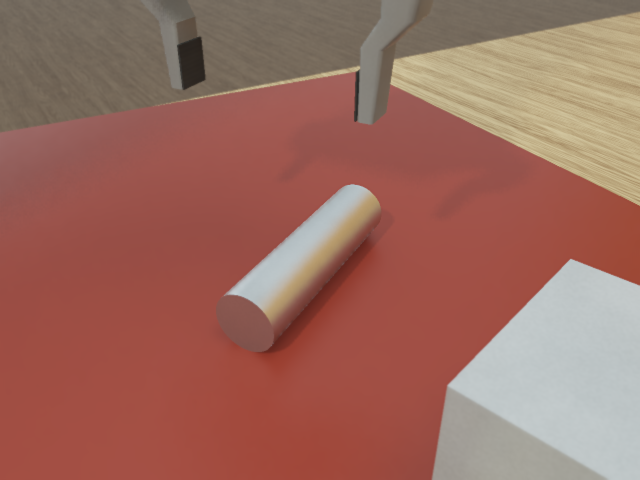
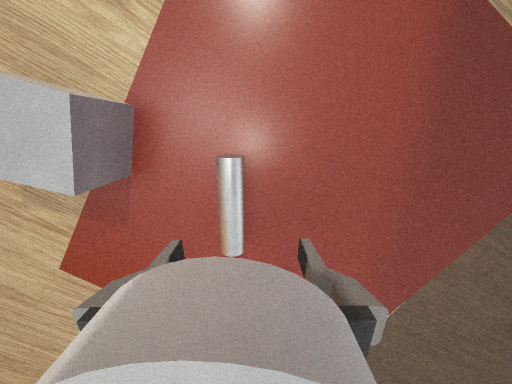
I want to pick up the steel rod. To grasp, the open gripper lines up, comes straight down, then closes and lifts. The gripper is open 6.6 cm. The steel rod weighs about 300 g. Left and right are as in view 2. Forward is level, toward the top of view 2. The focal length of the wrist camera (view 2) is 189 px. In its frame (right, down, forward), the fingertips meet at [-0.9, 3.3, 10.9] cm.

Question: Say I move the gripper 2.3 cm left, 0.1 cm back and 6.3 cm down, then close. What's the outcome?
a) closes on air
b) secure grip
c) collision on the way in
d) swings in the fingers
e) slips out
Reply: b

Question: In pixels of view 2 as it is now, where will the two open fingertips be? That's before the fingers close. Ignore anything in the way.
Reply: [183, 207] and [257, 206]

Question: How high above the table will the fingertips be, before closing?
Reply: 1.1 cm
